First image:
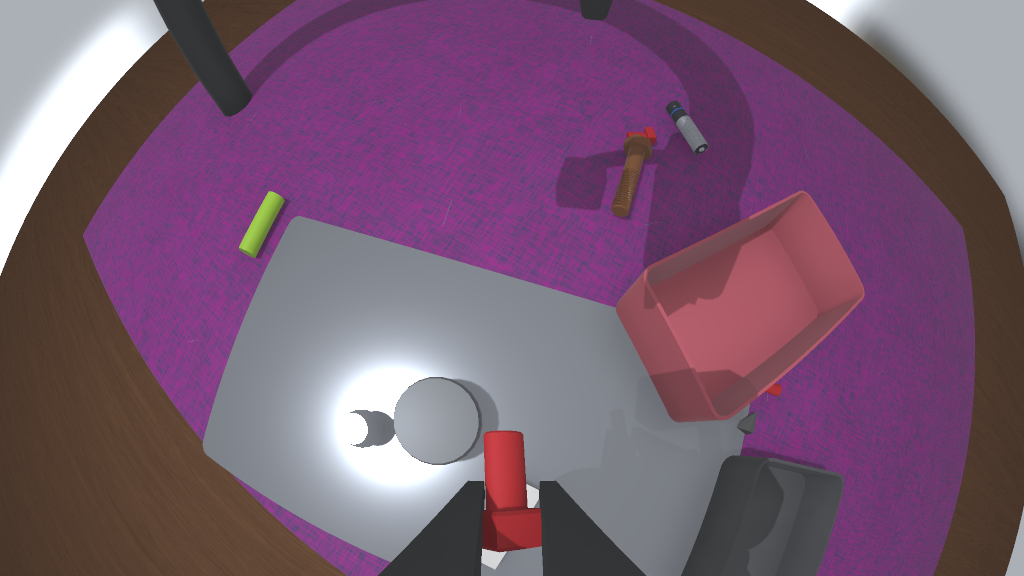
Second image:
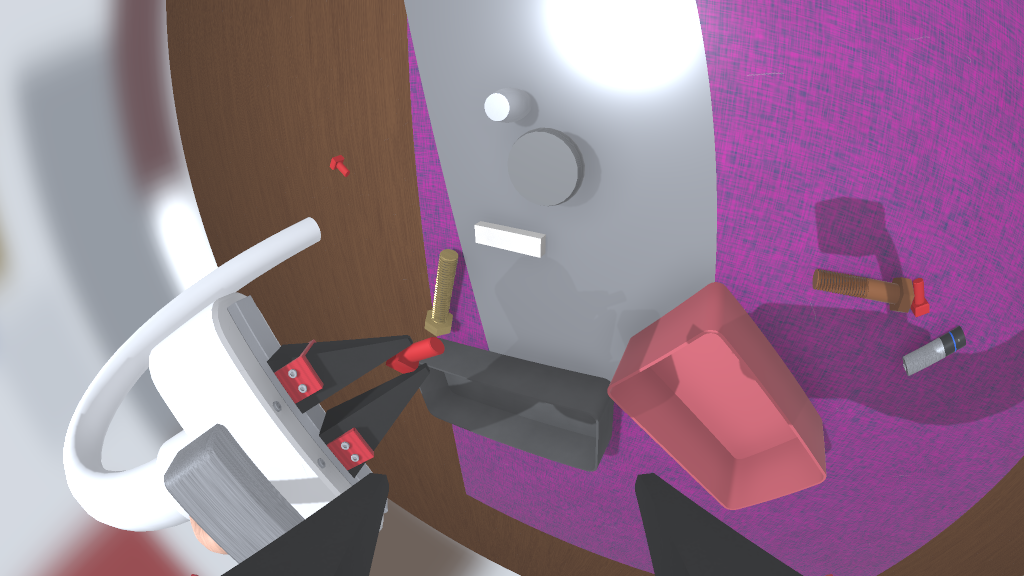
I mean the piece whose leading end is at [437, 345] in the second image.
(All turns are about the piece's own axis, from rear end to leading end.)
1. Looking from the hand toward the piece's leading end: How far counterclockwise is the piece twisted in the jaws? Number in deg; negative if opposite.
-32
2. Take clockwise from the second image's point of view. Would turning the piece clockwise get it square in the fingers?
Yes
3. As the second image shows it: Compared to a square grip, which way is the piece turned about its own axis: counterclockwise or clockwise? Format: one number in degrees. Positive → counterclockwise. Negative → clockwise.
32
